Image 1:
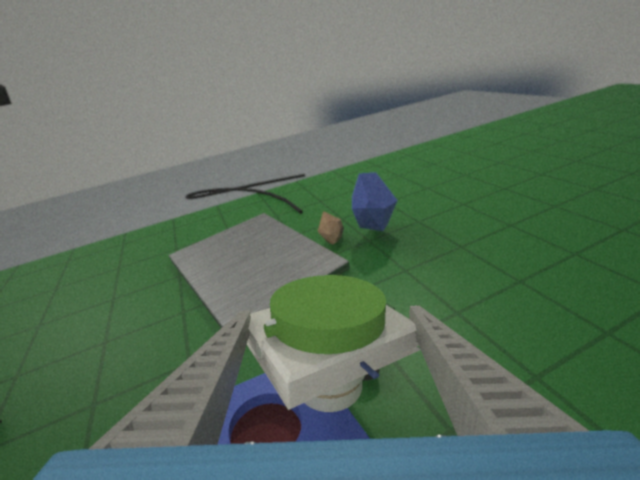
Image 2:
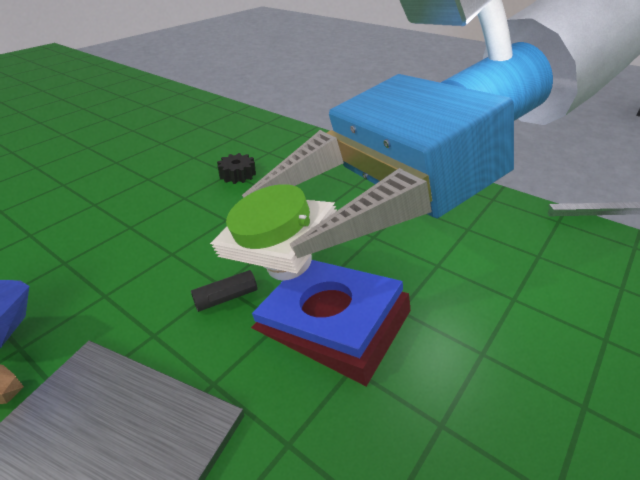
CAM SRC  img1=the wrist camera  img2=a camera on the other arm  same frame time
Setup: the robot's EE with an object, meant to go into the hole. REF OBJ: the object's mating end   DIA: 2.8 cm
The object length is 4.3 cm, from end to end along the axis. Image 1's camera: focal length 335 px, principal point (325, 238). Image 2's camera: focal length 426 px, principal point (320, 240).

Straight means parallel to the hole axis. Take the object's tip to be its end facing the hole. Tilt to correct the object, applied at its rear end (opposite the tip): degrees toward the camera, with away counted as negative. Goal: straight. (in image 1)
9°
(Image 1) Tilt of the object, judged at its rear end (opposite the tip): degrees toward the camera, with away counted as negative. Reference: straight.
-9°
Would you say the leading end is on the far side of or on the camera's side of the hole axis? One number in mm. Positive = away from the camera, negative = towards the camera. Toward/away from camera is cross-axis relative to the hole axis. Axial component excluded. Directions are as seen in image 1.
+5
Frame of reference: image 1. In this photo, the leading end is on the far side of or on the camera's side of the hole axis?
far side
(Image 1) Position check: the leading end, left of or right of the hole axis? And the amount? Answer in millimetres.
28 mm right
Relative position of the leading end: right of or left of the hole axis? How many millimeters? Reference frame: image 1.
28 mm right
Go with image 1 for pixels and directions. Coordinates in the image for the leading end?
(329, 387)
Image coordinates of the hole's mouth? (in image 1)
(265, 424)
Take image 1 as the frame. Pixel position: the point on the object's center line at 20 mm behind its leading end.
(328, 348)
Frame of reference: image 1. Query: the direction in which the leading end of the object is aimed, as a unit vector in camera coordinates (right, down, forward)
[0.02, 0.96, 0.29]
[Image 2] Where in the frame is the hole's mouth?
(325, 298)
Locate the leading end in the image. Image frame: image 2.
(290, 264)
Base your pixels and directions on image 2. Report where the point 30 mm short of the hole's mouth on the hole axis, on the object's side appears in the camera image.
(317, 257)
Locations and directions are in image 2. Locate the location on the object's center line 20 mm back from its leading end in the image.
(279, 239)
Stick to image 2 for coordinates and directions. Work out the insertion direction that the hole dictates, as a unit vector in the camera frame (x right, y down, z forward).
[0.16, 0.83, 0.54]
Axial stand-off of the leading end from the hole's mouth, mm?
13 mm
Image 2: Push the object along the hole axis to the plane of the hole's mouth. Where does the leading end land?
(294, 280)
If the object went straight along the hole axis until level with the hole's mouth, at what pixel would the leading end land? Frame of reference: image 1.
(329, 408)
